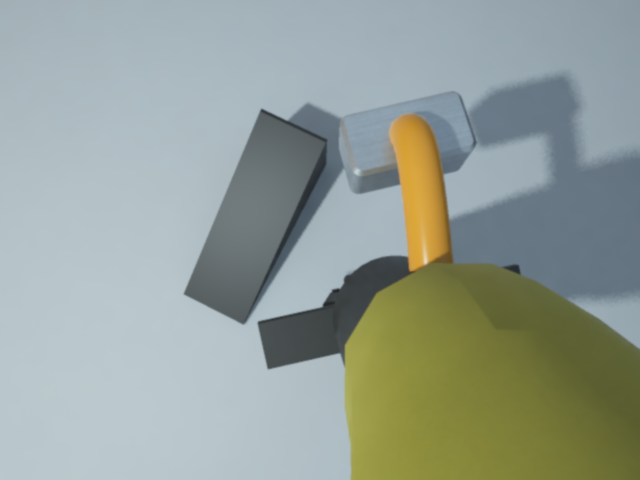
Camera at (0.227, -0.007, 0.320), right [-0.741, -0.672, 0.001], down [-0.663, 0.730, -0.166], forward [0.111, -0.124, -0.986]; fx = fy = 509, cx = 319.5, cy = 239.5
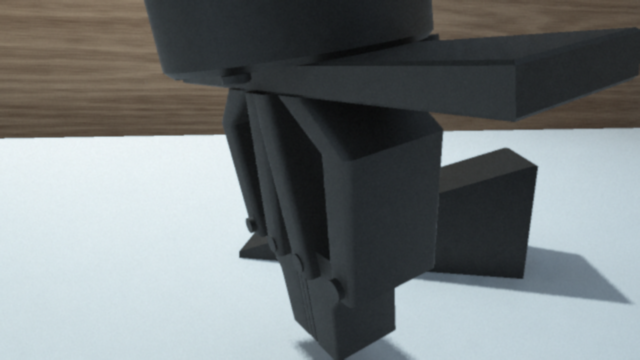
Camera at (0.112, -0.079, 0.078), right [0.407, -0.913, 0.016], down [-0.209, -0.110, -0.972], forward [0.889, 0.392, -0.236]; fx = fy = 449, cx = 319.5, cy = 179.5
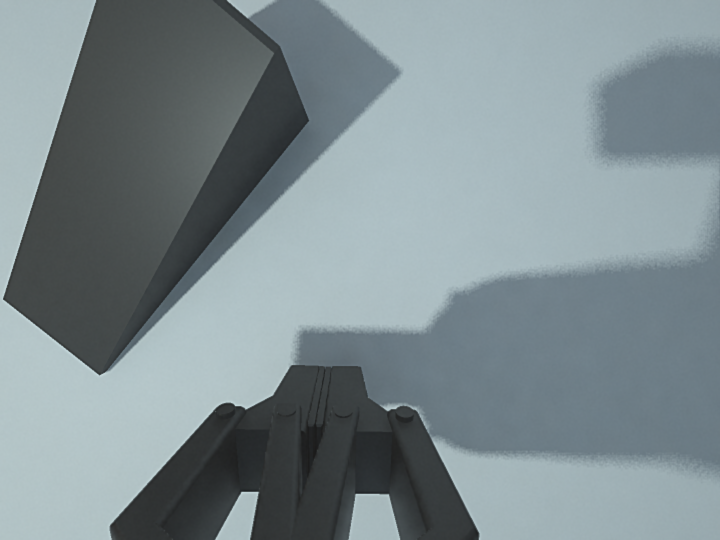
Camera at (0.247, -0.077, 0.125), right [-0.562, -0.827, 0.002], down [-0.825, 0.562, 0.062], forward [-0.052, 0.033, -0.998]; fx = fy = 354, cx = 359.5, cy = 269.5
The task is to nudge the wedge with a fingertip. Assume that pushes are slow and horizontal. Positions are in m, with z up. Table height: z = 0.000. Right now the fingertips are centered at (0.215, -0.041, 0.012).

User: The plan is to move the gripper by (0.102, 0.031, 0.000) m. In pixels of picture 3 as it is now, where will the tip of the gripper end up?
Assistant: (61, 183)

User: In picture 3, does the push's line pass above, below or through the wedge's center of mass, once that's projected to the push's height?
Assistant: Below it

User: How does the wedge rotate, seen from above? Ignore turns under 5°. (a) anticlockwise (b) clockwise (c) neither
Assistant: b

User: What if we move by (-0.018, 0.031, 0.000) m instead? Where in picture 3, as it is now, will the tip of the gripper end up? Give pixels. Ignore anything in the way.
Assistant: (280, 485)

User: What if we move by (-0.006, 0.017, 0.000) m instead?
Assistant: (292, 434)

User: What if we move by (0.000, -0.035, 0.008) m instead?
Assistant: (417, 338)

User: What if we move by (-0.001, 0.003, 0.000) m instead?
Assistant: (320, 399)
